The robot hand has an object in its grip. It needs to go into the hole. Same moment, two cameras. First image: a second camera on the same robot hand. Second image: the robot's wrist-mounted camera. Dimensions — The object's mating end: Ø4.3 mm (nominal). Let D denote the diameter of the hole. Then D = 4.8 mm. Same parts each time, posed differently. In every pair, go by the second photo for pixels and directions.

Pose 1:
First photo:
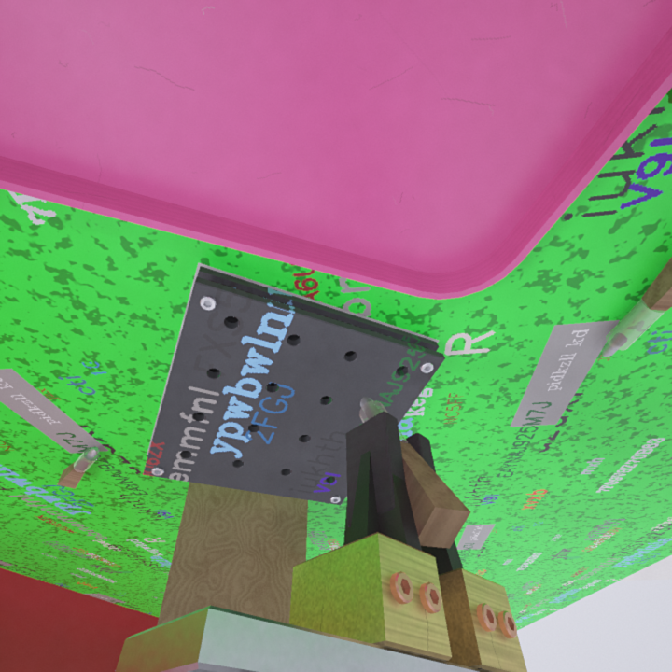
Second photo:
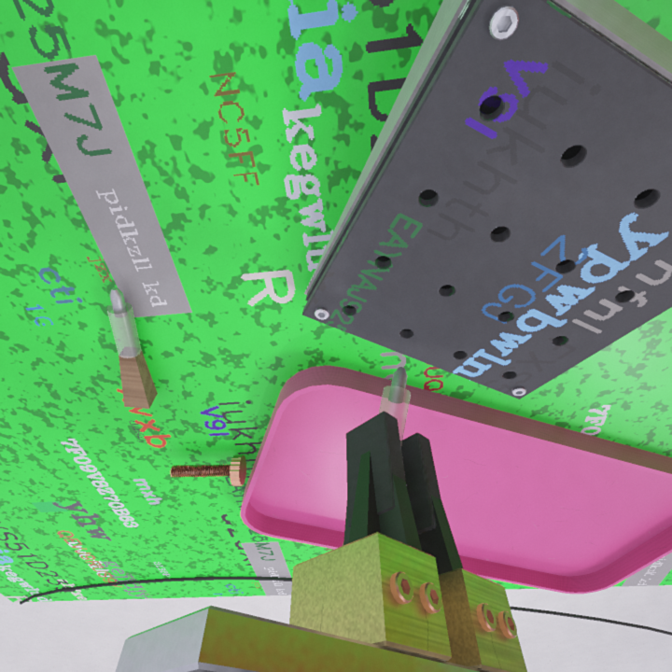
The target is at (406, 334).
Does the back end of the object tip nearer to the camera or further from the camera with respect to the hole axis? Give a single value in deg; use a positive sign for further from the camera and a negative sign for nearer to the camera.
11
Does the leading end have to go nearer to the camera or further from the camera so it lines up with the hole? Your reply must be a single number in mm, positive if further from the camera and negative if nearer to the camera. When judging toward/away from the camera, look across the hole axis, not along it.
4.5
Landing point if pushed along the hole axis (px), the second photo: (402, 325)

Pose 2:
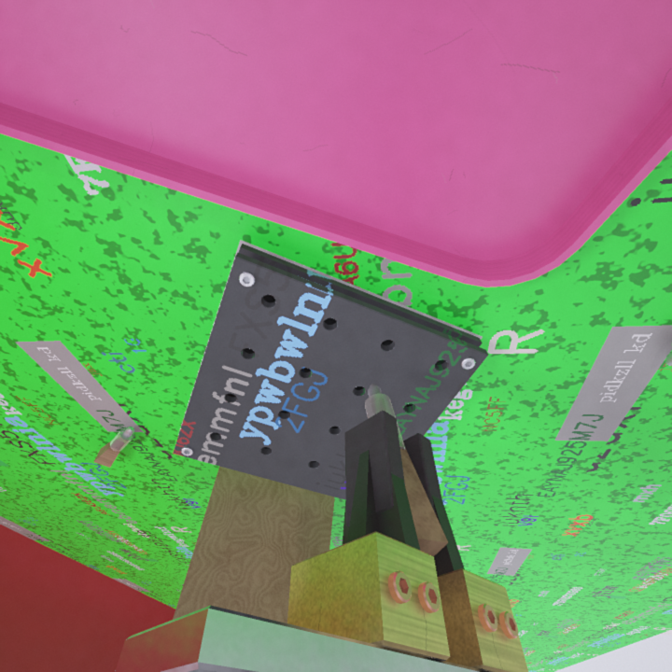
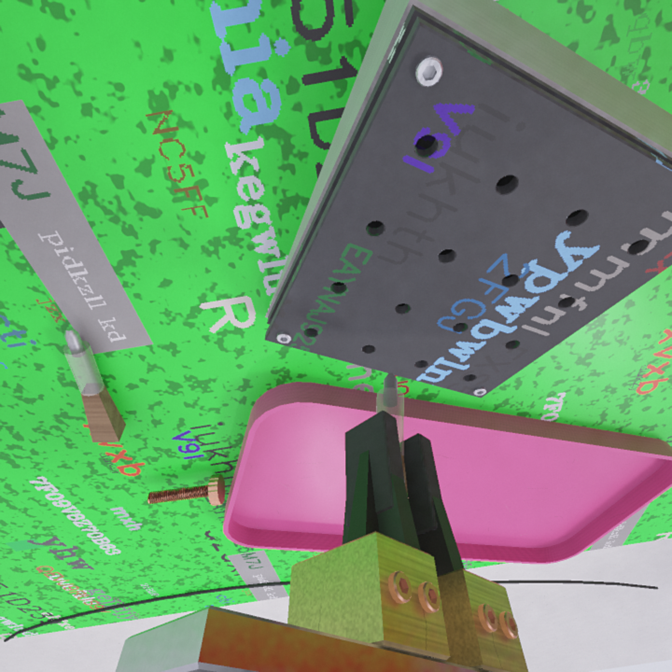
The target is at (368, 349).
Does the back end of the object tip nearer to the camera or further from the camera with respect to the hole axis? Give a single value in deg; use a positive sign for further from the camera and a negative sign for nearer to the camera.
-3
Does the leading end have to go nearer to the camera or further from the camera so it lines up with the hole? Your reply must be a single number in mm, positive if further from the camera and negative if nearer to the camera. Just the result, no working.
5.3
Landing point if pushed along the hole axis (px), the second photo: (387, 338)

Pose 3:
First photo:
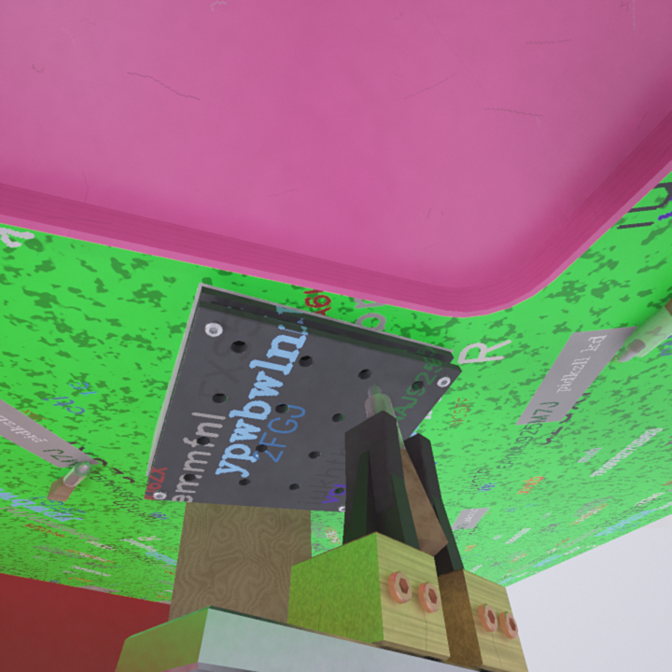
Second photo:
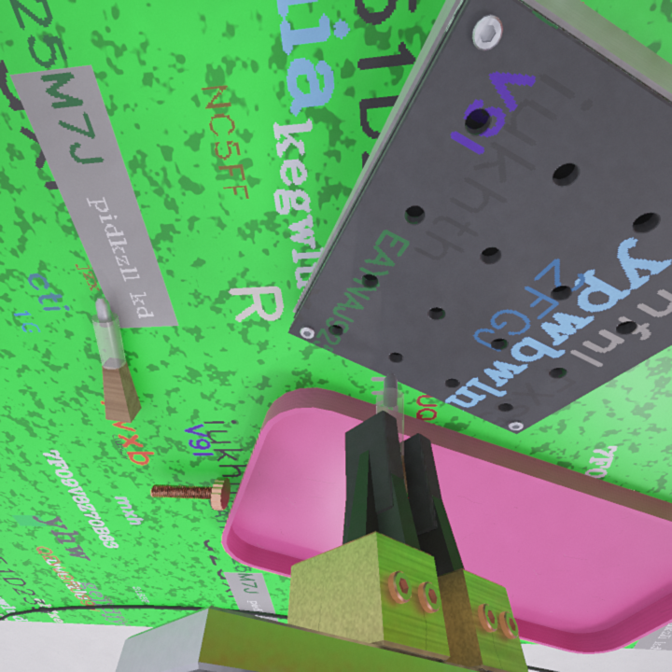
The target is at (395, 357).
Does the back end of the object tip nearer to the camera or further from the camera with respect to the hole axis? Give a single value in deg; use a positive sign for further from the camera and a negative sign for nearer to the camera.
3
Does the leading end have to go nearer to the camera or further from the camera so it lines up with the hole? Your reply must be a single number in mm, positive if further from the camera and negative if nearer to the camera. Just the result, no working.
-0.9
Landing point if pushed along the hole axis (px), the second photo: (392, 359)

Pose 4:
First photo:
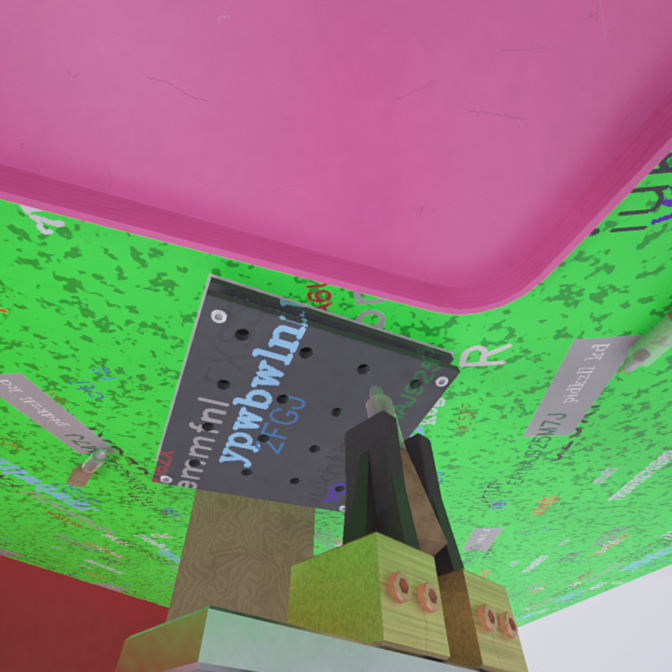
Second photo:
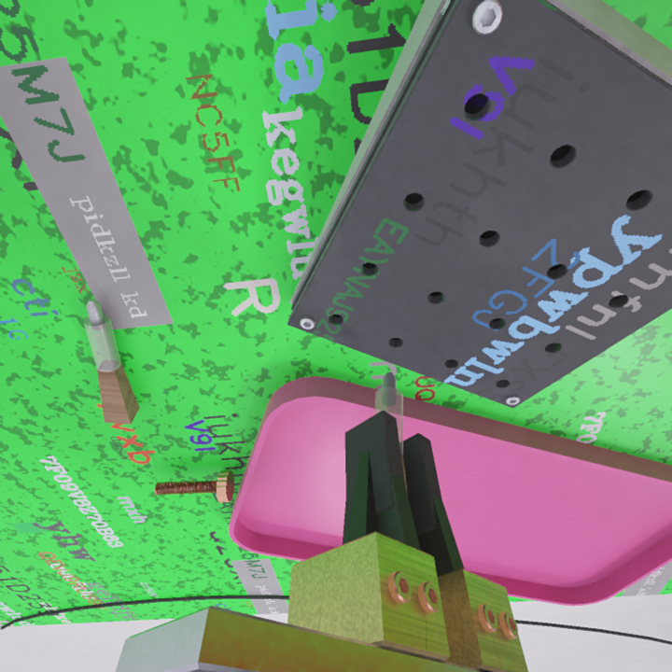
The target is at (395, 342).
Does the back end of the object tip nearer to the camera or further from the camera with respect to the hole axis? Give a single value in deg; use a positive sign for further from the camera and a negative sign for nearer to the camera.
1
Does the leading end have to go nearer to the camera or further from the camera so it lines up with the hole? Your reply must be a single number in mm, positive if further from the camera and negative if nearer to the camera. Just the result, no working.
-1.9
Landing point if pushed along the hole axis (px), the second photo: (389, 346)

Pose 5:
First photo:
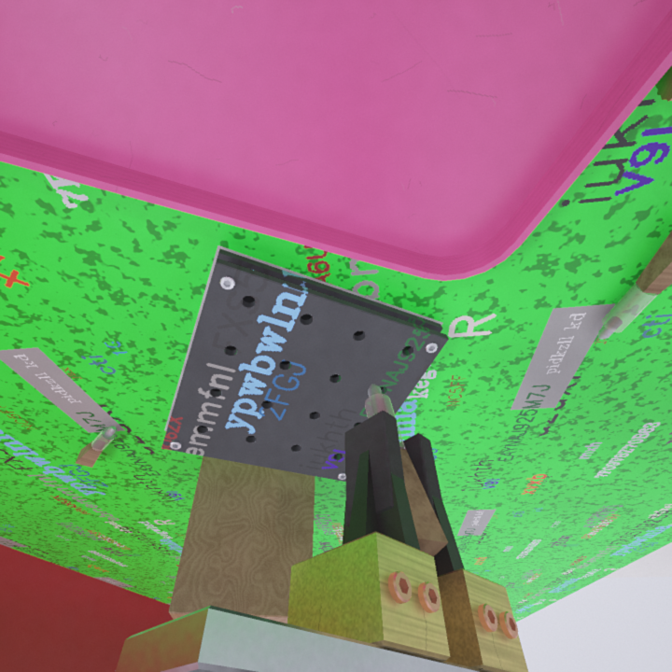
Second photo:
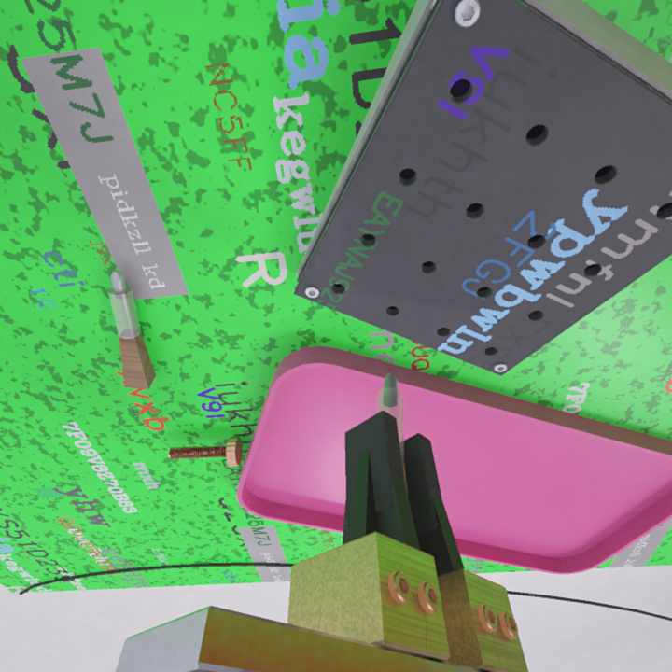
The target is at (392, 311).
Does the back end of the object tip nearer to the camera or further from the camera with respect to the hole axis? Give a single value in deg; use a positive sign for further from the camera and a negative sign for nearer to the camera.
0
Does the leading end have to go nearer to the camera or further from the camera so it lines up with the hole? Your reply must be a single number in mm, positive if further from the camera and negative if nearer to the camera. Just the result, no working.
0.0
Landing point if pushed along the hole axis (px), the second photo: (392, 311)
